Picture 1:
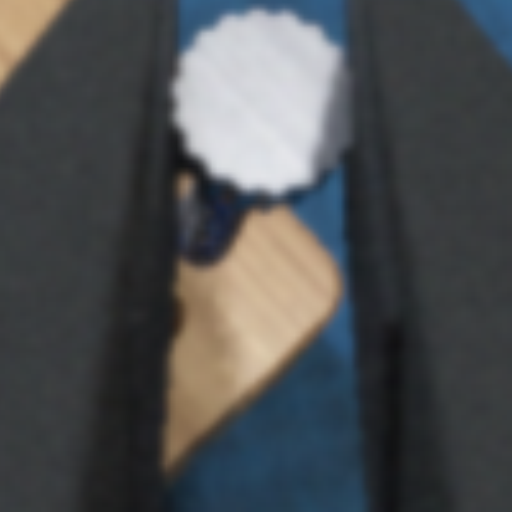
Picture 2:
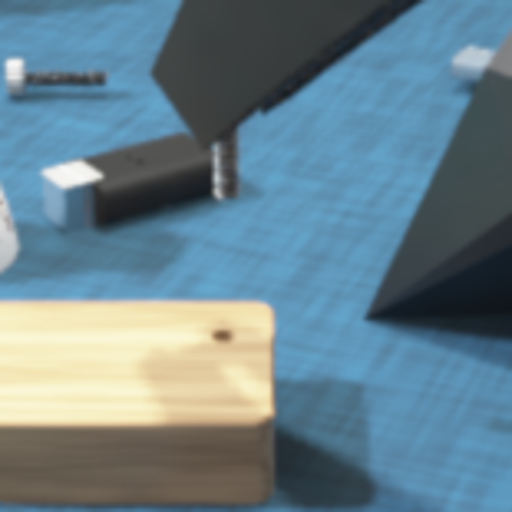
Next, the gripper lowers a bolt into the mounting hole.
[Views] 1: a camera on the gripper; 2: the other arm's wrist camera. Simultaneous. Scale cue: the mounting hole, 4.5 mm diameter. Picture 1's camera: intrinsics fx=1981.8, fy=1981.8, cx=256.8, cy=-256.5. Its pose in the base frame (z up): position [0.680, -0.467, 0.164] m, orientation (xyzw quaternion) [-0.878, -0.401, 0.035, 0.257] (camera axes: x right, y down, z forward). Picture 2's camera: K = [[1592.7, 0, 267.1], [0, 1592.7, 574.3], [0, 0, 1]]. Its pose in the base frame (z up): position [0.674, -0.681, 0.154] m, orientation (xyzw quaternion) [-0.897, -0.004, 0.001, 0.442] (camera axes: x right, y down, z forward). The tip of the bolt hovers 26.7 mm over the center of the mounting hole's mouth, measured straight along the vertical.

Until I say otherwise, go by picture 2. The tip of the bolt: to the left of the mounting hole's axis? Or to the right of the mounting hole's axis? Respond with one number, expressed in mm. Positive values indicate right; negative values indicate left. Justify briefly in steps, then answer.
Tip at (227, 195), mounting hole at (223, 335)
Gap along the axis ≈ 26.7 mm
Pushed straight in, it lands at (229, 338)
Its miss has a component of 5.8 px right
Scale that way ≈ 5.71 px/mm
Offset = 5.8 / 5.71 = 1.0 mm
Answer: 1.0
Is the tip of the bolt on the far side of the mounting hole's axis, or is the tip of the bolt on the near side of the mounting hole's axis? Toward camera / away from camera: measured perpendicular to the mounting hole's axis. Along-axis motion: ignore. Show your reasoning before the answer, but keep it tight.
Picture 2: tip at (227, 195), mounting hole at (223, 335)
Picture 1: tip at (201, 238), mounting hole at (157, 315)
Let g be the gap along the axis, d the offset away from picture 2's camera, and s the offset to the right in picture 2
s ≈ 1.0 mm
In picture 2 it looks 22.9 mm out along the axis: 0.87 g + 0.49 d = 22.9
In picture 1 it looks 5.3 mm out along the axis: 0.24 g + 0.9 d - 0.37 s = 5.3
Solving: g = 26.8 mm, d = -0.8 mm
Answer: Near side
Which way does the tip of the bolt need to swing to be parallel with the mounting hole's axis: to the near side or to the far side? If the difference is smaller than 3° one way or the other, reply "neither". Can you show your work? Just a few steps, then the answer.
If it were straight, the bolt would be seen about 66° from end-on
It's seen about 67° from end-on
Its tail end leans 67 - 66 = 1° to the far side, so its tip points to the near side
Answer: neither
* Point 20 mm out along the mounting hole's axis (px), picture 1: (188, 244)
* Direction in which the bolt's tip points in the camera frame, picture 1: [-0.16, 0.49, 0.86]
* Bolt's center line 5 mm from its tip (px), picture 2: (227, 166)
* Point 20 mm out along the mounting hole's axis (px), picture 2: (222, 230)
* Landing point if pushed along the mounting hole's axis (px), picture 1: (157, 334)
